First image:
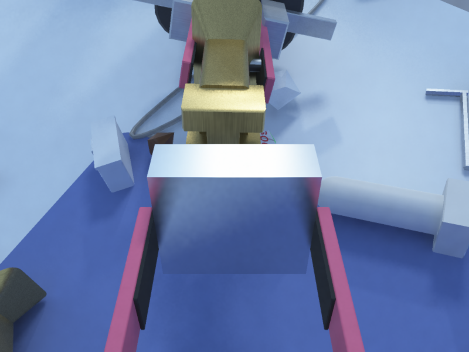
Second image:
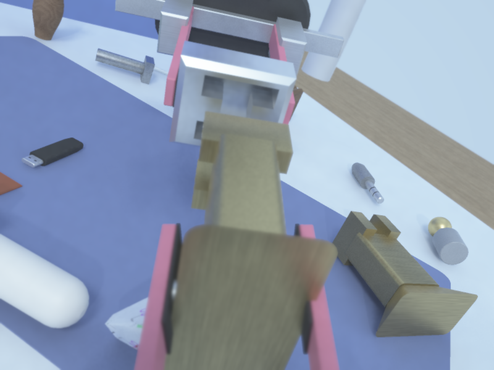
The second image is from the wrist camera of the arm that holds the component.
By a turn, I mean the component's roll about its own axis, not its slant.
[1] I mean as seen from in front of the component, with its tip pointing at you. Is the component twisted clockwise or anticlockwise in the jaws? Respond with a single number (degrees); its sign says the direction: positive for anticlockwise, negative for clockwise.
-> 10

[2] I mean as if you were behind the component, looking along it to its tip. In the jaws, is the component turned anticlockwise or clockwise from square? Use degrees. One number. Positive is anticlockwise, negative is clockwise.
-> -10

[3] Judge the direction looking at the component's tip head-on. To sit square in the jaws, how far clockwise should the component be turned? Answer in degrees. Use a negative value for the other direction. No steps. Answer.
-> 10

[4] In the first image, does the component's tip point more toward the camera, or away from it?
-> toward

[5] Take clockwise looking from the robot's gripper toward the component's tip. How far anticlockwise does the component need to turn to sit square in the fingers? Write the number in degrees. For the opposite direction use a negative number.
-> 10
